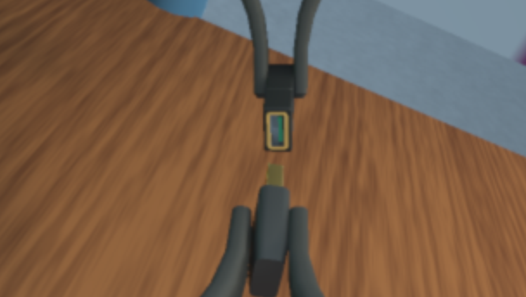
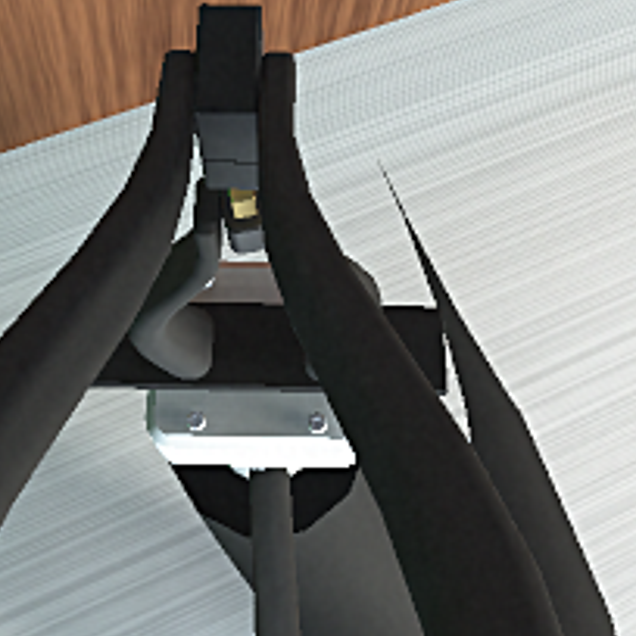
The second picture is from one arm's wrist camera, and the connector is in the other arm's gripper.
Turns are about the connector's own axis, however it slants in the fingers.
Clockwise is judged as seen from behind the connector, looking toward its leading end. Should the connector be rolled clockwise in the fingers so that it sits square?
No
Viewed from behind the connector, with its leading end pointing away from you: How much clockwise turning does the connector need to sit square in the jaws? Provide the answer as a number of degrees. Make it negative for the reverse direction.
-10
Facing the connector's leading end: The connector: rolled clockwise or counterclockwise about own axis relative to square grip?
Counterclockwise
